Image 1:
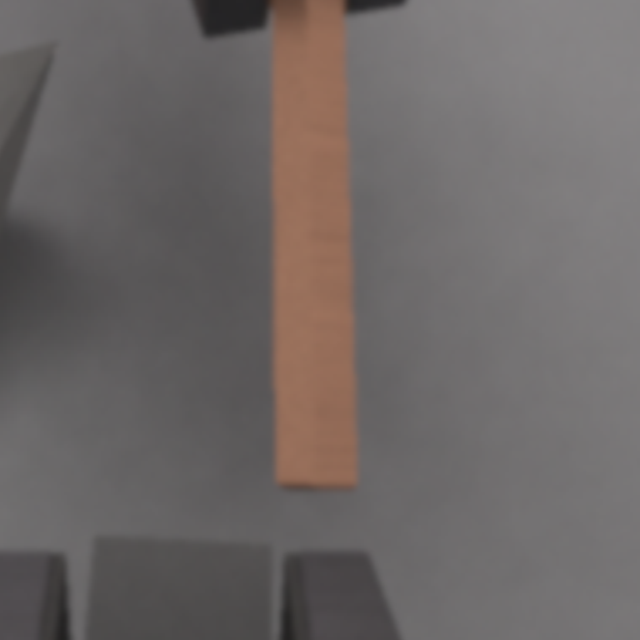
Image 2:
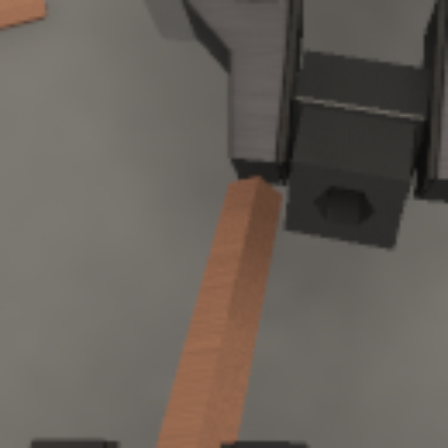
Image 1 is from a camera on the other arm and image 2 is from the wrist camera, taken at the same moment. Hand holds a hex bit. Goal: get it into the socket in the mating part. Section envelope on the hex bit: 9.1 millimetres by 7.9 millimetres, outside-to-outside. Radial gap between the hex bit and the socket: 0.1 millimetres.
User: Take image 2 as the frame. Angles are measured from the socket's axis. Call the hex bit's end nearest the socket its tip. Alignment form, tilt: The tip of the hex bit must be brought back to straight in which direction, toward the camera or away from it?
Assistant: The tip must be brought back 15° toward the camera.
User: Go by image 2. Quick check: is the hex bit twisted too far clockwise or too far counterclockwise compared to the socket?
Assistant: counterclockwise
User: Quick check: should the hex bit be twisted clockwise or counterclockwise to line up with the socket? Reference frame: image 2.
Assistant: clockwise
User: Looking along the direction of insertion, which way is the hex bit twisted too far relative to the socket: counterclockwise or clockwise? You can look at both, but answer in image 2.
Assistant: counterclockwise
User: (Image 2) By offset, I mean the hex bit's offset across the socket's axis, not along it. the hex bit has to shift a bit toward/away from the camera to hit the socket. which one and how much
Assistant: away, 4 mm
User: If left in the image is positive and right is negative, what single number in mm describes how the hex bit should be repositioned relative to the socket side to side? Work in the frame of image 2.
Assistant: -13 mm
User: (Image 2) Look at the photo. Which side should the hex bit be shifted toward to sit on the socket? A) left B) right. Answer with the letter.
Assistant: B
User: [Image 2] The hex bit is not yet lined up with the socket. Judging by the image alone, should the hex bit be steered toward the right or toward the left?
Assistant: Toward the right
